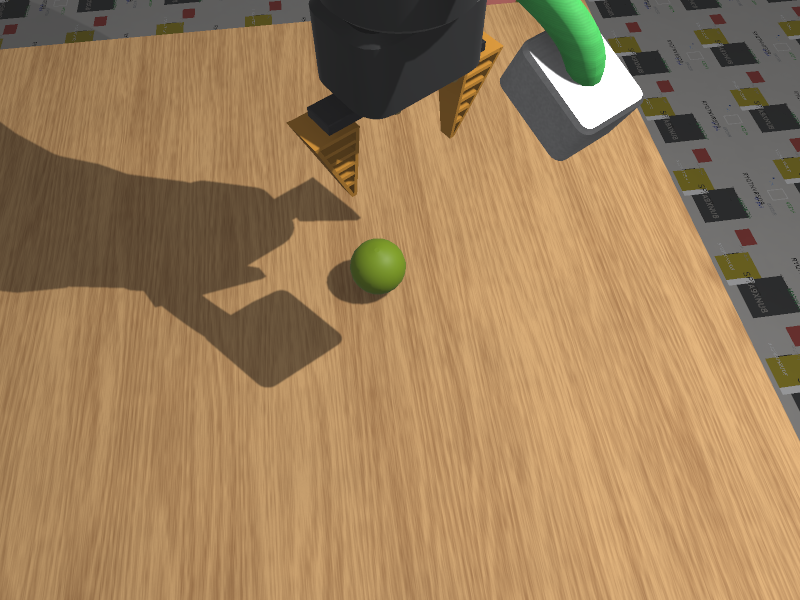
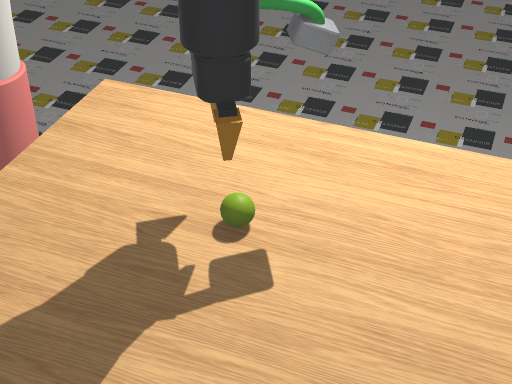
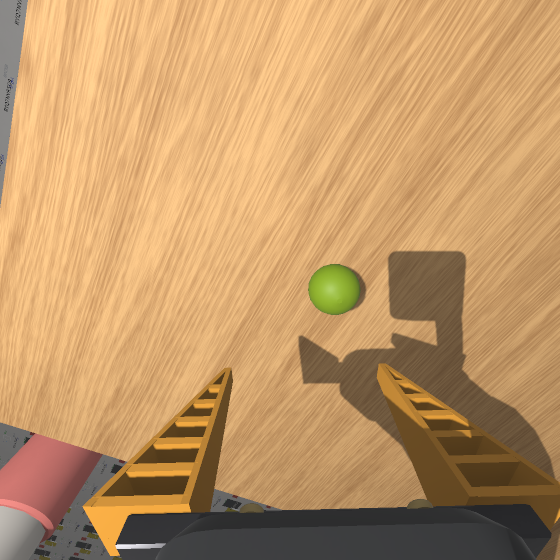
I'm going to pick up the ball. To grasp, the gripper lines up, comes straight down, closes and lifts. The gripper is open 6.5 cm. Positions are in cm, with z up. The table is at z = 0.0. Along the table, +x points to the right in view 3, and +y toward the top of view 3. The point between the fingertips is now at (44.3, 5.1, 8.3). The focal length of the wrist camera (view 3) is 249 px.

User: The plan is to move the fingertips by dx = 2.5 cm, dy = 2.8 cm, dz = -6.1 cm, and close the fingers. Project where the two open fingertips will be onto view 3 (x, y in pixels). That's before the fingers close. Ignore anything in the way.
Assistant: (284, 268) and (387, 266)

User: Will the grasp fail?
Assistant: Yes

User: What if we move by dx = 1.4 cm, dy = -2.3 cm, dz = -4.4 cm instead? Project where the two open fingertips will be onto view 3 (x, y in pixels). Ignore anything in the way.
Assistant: (267, 351) and (367, 349)

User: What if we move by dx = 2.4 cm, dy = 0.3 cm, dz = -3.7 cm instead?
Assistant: (283, 322) and (395, 319)

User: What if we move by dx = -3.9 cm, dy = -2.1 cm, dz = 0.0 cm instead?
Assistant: (153, 410) and (289, 406)

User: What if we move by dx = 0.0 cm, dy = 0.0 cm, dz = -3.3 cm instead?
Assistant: (241, 332) and (356, 329)

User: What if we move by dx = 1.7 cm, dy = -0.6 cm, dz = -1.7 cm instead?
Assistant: (271, 360) and (396, 356)

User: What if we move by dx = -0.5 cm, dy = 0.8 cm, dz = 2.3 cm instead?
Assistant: (206, 404) and (391, 399)

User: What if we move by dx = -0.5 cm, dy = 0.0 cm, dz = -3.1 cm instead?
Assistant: (233, 334) and (348, 331)

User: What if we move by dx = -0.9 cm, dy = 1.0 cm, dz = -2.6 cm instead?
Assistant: (222, 322) and (345, 319)
